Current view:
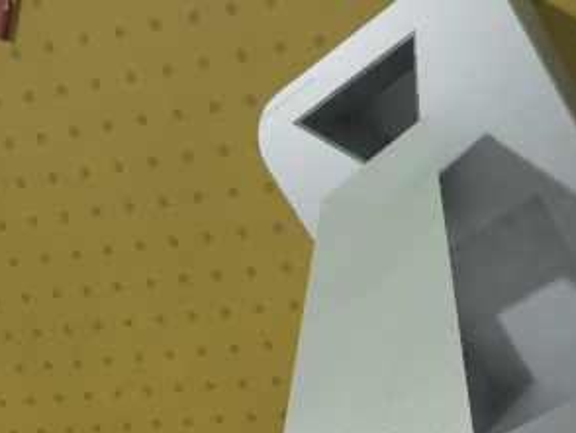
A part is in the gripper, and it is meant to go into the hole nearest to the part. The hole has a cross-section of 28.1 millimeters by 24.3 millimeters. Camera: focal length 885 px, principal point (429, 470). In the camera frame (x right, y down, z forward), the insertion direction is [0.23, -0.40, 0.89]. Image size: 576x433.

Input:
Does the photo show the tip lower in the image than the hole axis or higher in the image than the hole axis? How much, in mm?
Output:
13.1 mm lower

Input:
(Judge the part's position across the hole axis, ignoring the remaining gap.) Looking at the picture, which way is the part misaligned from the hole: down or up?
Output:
Down

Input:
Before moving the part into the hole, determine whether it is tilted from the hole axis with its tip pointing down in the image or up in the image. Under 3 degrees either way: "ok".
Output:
Up

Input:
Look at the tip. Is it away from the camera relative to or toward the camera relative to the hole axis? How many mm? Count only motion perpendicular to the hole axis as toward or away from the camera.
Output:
3.9 mm toward

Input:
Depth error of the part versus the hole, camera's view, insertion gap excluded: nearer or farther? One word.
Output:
nearer

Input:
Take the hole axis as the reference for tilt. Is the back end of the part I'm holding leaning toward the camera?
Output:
Yes.

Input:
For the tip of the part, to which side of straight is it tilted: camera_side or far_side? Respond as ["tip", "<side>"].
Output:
["tip", "far_side"]

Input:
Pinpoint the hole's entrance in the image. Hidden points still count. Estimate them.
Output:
(375, 119)

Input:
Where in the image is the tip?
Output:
(399, 188)

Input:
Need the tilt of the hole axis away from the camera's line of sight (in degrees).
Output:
16.7

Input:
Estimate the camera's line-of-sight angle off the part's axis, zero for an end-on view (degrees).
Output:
19.5

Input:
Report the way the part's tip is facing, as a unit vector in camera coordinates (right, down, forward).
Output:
[-0.04, -0.60, 0.80]

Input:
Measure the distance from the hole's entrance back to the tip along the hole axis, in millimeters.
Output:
11.2

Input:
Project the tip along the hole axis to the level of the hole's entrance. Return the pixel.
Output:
(413, 181)

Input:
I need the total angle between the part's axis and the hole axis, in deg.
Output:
19.9
